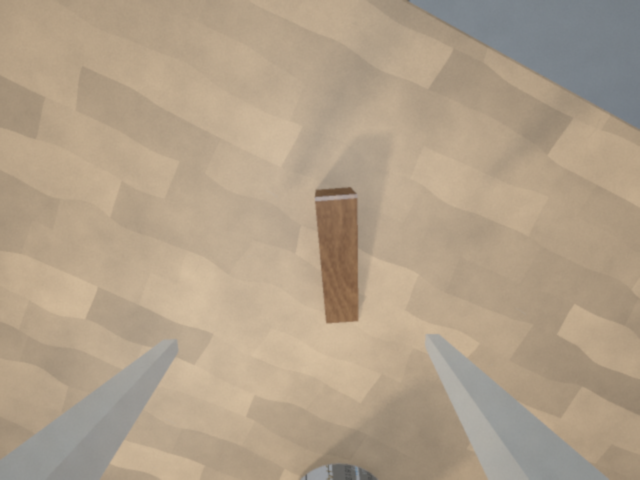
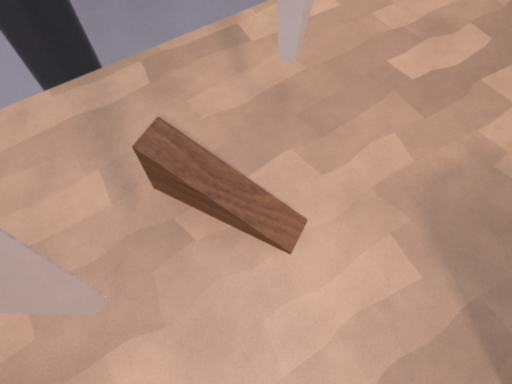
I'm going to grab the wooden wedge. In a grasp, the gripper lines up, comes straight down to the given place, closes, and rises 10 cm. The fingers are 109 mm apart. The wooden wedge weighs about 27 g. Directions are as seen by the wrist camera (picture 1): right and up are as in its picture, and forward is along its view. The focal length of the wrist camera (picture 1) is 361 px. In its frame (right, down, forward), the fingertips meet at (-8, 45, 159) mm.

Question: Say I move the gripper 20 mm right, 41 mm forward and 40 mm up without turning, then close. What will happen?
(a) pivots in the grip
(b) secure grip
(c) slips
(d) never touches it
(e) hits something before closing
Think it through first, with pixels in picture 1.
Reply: Open fingertips: (242, 252) and (439, 247)
Their height above the table: 35 mm
Way in: clear.
Between the pads: nothing. They close 4 mm short of it.
Answer: d

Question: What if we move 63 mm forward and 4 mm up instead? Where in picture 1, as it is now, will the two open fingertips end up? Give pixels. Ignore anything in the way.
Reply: (217, 309) and (395, 305)

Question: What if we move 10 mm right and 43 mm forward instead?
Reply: (225, 322) and (420, 318)

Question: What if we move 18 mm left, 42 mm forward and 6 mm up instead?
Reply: (175, 312) and (371, 308)

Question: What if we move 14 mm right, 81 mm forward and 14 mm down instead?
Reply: (247, 329) and (411, 326)

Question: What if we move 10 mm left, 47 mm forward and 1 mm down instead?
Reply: (193, 321) and (384, 317)

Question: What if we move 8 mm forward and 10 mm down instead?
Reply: (184, 362) and (420, 357)

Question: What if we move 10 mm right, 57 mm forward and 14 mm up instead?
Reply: (232, 294) and (414, 290)

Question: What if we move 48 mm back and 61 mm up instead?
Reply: (117, 192) and (470, 184)
